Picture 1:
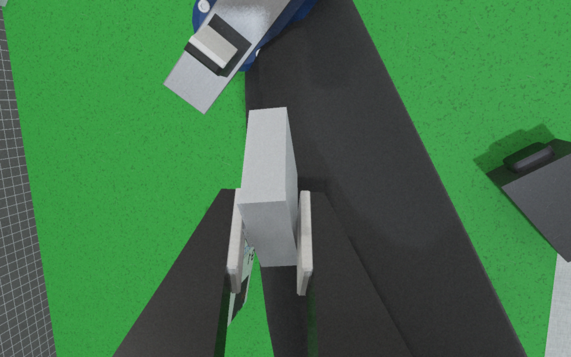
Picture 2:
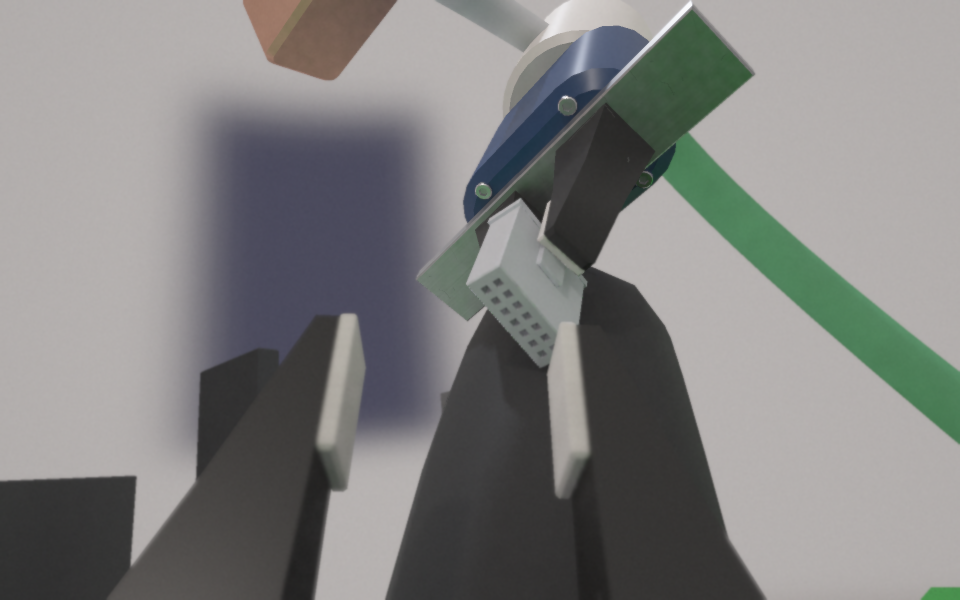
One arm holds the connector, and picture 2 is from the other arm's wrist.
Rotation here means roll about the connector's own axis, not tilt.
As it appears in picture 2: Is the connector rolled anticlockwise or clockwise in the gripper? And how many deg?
10 degrees clockwise

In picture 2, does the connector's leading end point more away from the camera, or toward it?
Toward

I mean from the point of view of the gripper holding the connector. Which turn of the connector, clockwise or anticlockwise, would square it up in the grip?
Clockwise

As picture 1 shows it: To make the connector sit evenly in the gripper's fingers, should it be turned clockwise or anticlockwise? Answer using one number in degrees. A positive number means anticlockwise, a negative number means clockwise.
-10

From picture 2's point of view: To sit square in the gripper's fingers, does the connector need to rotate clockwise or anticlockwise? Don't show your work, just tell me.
Anticlockwise
